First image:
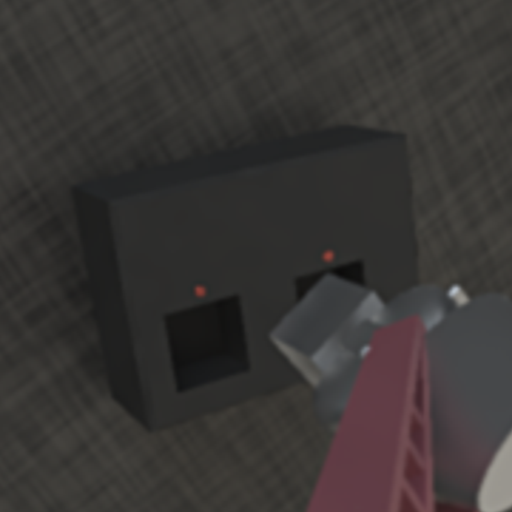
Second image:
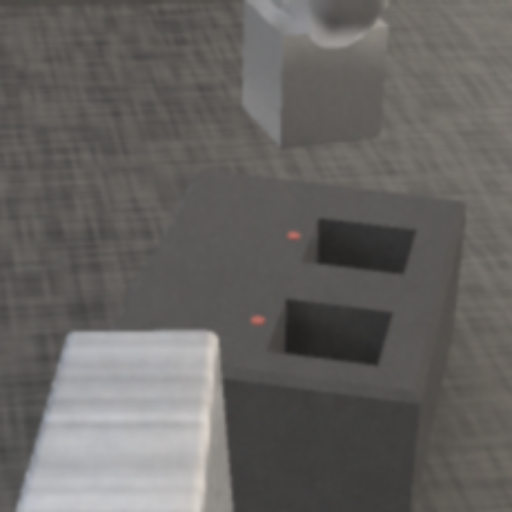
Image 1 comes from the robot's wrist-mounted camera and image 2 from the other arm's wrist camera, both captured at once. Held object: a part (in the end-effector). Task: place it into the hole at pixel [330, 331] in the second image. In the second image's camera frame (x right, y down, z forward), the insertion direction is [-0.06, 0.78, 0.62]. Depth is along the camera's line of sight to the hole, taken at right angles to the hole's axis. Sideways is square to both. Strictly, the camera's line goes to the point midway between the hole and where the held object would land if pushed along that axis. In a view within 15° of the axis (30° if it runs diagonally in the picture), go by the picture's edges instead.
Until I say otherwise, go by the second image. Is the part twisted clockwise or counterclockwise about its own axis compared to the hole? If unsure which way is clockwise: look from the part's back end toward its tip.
counterclockwise

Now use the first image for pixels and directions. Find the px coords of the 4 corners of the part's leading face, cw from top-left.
(325, 275), (368, 329), (315, 386), (269, 334)

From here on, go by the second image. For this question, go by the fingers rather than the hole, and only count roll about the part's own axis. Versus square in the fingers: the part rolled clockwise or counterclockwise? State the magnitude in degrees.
counterclockwise, 8 deg

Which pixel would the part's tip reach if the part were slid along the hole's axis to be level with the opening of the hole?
(303, 290)

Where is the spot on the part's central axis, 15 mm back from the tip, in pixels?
(314, 22)

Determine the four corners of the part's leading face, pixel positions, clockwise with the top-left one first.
(245, 109), (337, 100), (377, 138), (281, 148)

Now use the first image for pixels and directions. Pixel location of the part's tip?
(320, 331)

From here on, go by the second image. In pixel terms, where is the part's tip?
(310, 123)

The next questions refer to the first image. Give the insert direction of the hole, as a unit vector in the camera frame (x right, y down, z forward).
[-0.55, -0.25, 0.80]

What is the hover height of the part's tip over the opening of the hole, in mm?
27.5 mm

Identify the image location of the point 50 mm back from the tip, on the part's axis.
(486, 412)

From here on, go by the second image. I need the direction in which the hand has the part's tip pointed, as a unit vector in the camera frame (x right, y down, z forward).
[-0.06, 0.78, 0.62]

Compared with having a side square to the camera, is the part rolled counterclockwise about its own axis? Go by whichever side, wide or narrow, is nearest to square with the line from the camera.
yes

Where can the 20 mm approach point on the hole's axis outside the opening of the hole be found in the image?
(337, 209)

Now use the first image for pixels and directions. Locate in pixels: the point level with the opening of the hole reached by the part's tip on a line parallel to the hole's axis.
(255, 299)

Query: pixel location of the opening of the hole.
(208, 343)

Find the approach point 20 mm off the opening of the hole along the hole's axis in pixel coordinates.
(250, 370)

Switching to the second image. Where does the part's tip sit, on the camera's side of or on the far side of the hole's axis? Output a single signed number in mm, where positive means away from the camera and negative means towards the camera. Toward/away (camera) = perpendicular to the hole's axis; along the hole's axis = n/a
12.7

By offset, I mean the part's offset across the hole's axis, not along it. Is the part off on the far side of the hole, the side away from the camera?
Yes
